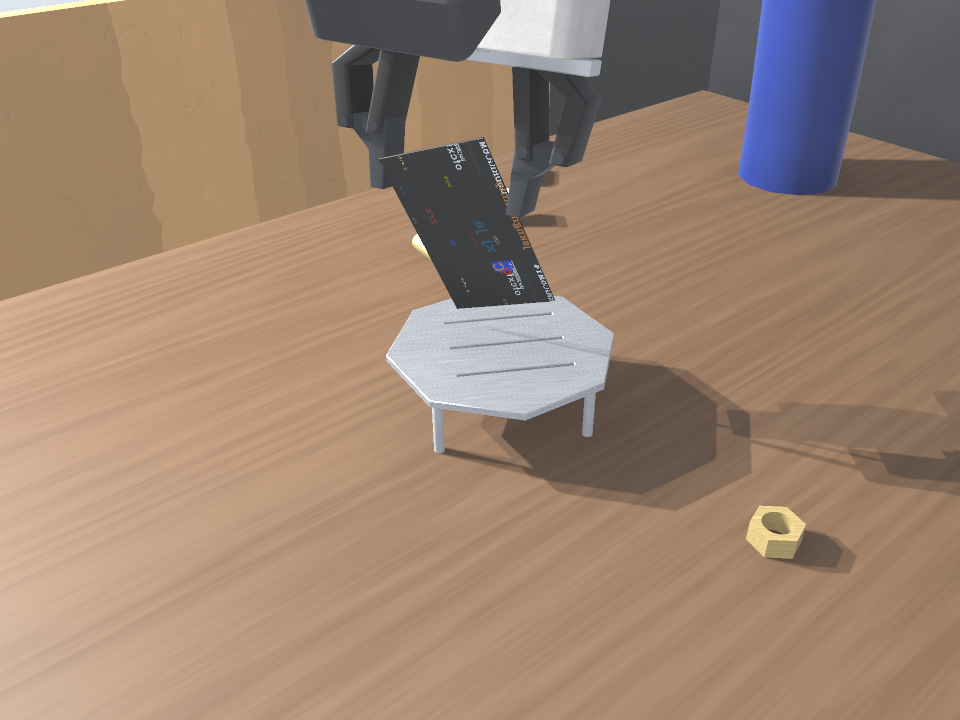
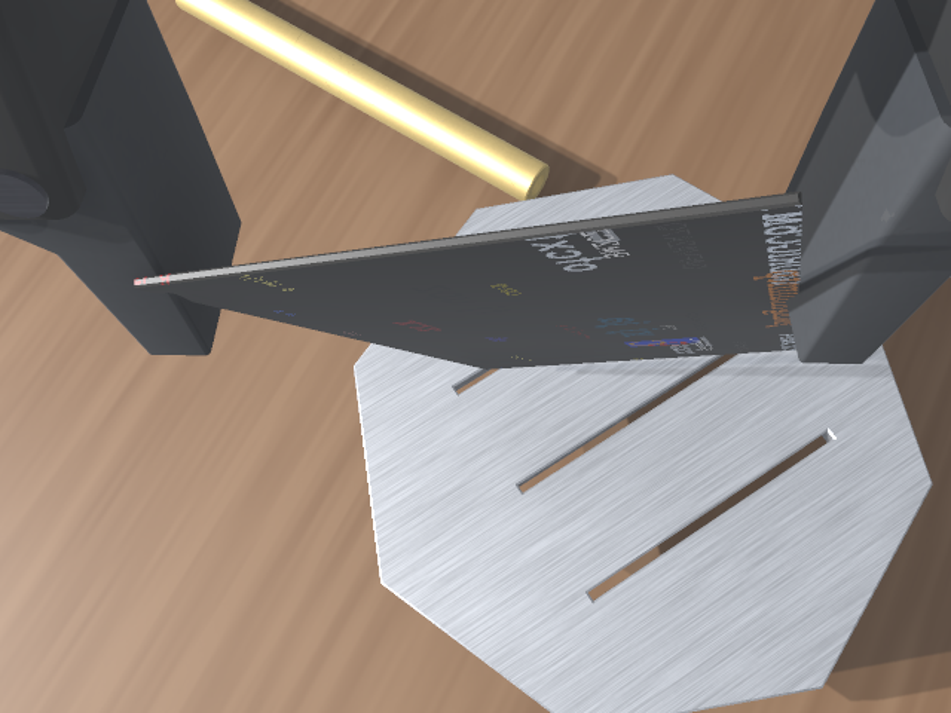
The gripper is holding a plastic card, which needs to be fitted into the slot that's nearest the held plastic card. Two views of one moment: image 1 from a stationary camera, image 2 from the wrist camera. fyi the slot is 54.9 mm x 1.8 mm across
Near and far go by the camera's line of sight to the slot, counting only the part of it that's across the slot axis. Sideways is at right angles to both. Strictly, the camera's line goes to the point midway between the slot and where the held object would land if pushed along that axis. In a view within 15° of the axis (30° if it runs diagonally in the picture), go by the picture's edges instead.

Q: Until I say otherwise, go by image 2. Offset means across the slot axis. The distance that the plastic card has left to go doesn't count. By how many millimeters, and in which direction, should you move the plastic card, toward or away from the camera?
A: 2.9 mm toward the camera

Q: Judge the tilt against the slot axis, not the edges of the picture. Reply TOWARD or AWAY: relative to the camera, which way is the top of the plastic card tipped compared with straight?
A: TOWARD

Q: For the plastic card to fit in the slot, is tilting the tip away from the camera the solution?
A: No

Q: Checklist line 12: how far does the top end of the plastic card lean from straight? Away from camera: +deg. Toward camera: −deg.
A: -20°

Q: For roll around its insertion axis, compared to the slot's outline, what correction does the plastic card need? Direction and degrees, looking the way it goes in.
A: Counterclockwise 33°

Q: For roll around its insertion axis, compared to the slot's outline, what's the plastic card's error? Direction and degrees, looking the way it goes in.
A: Clockwise 33°

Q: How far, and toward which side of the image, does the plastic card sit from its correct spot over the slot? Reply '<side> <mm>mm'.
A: left 5.6mm

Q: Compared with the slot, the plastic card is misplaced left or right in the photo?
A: Left

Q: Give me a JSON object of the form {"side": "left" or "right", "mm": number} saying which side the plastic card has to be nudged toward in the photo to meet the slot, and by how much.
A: {"side": "right", "mm": 5.6}

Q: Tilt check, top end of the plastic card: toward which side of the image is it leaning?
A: Left

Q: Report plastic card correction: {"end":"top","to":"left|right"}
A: {"end":"top","to":"right"}

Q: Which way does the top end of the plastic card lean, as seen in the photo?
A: Left
